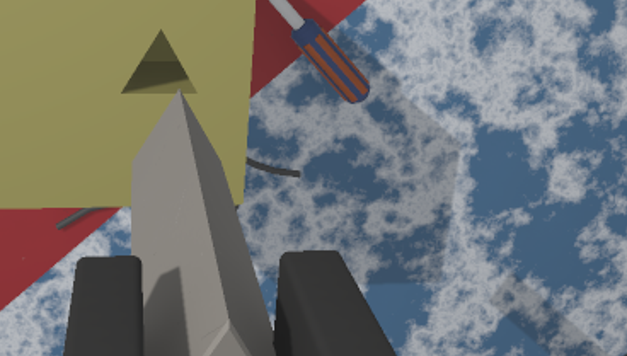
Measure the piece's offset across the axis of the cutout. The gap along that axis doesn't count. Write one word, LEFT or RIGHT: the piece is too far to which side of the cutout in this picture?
RIGHT
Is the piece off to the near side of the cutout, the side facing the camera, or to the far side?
near
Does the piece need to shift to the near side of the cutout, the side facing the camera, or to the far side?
far
